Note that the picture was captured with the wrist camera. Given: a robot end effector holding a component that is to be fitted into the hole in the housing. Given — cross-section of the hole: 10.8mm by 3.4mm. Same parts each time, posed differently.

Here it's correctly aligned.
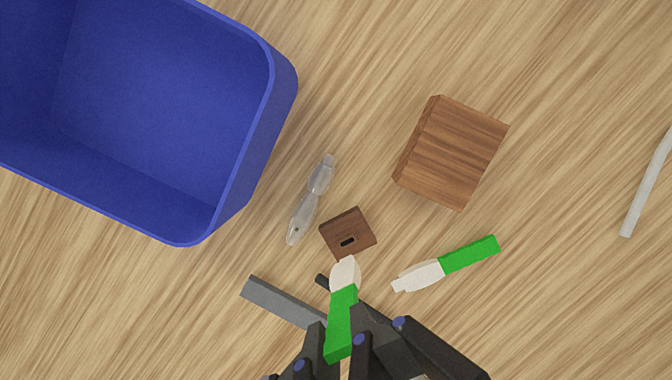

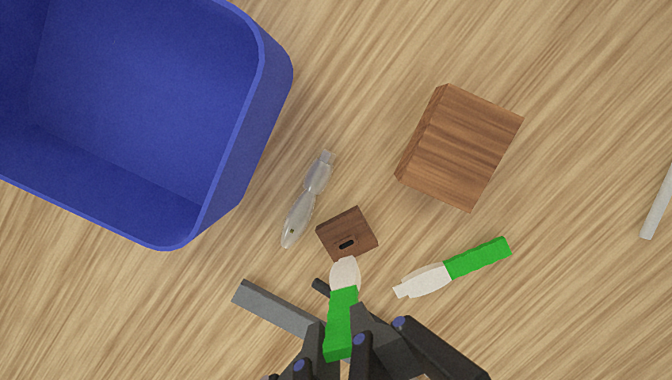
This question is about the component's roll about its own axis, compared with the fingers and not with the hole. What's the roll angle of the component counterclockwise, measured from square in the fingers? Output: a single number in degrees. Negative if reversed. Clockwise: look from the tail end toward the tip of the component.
-11
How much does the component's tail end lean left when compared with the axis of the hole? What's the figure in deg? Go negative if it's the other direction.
0
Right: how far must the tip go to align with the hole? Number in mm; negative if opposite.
-1
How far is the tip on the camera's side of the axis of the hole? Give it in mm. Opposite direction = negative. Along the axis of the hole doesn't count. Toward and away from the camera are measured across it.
-5

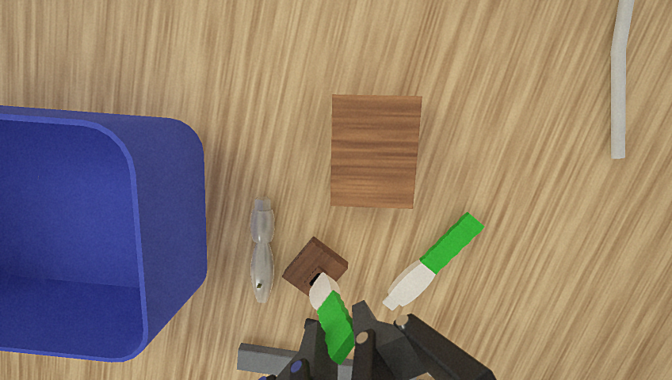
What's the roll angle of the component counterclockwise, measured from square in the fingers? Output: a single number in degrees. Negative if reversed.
22
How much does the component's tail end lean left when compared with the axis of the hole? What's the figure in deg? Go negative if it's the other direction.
-11
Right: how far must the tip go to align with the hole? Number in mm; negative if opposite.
-2
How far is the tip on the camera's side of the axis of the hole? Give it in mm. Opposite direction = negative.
2

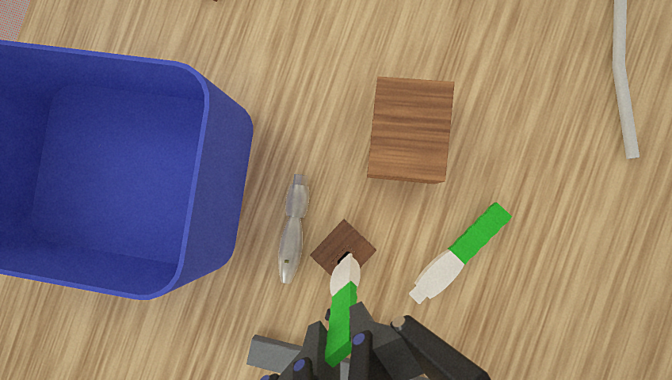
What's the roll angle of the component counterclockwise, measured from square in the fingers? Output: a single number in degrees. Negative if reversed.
16
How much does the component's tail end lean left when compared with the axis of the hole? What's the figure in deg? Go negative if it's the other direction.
-1
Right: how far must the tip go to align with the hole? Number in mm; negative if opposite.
-2
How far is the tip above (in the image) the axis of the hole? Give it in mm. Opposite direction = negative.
0

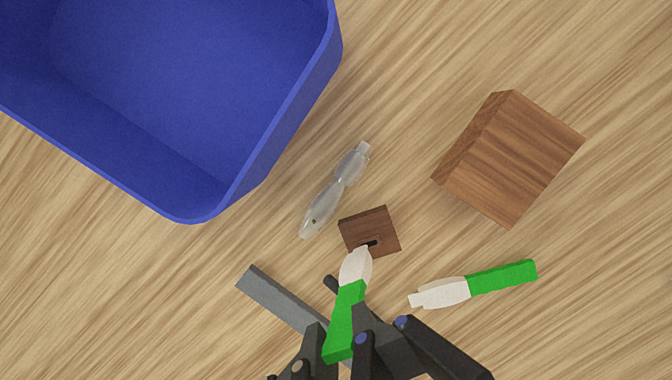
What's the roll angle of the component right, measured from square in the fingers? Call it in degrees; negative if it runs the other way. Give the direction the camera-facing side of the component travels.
0
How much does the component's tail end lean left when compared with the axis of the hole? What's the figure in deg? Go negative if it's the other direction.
7
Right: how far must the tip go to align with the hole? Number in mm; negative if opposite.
5
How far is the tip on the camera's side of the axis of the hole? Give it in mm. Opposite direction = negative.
-2

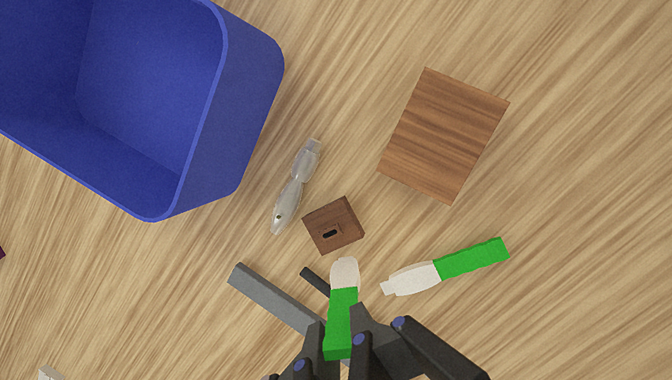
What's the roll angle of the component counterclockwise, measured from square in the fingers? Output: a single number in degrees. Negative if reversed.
-20
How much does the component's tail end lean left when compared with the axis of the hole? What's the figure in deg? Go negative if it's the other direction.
-11
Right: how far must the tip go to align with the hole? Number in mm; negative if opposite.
-13
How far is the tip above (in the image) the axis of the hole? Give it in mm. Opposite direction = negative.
-12

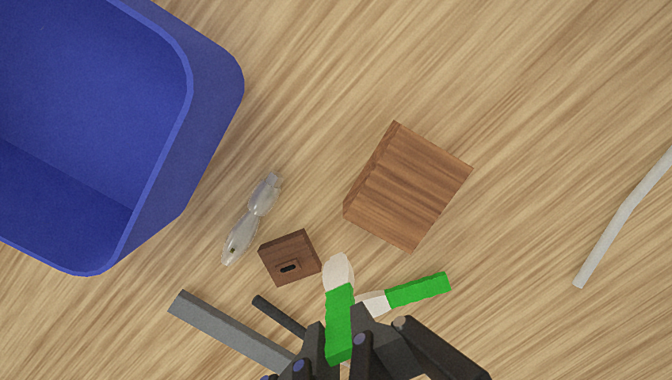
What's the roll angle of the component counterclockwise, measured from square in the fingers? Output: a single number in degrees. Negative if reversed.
-3
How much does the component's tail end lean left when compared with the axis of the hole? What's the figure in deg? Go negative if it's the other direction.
-3
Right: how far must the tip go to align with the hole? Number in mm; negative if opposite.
-29
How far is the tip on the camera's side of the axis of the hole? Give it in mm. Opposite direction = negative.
16

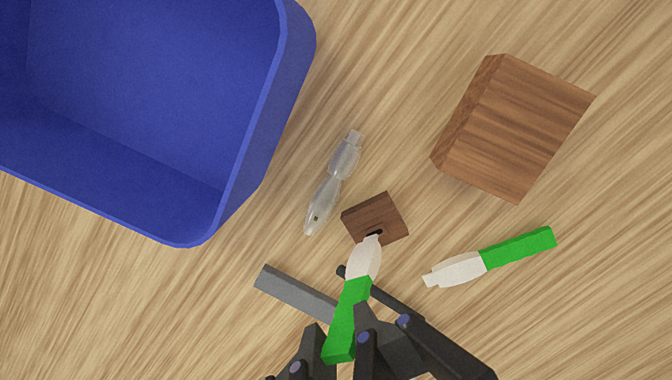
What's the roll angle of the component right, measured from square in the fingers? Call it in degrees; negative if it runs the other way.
0
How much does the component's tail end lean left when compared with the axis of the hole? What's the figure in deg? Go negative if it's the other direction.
9
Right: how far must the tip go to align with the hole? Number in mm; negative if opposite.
2
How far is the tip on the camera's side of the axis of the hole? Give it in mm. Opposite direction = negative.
-1
